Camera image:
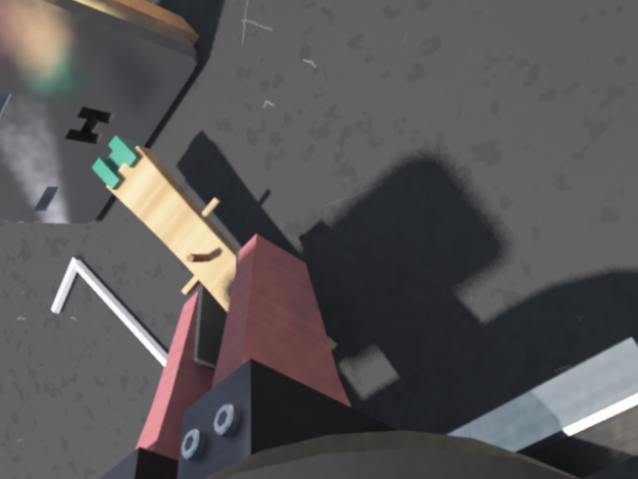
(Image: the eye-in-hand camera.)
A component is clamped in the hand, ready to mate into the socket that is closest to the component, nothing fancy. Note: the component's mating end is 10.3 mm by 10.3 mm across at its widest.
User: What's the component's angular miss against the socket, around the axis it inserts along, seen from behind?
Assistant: 10.2 degrees clockwise

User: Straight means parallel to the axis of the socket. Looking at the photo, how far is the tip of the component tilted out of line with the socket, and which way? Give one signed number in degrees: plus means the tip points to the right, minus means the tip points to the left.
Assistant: -6.9°

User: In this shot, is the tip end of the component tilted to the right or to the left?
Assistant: It's tilted to the left.

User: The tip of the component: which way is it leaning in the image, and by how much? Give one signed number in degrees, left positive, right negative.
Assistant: 6.9°

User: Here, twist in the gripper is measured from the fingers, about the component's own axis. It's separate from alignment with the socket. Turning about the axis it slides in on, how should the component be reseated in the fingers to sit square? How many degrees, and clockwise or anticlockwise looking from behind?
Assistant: 14.6 degrees anticlockwise

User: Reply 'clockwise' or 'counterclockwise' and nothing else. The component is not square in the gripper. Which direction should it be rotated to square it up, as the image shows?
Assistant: counterclockwise

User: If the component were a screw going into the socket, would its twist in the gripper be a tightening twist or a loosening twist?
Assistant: It would be a tightening twist of 14.6 degrees.

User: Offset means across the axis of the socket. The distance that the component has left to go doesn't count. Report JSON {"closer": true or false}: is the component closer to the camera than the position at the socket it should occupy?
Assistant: {"closer": true}

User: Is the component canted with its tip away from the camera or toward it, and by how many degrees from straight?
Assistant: Tip toward the camera, 6.4°

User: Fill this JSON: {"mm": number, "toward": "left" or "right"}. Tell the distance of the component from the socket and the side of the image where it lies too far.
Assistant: {"mm": 1.2, "toward": "right"}

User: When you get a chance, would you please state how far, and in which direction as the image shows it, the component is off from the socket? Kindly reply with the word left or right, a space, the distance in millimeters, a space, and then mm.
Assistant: right 1.2 mm

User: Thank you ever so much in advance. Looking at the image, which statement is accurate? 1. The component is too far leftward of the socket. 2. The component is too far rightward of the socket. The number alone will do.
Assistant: 2
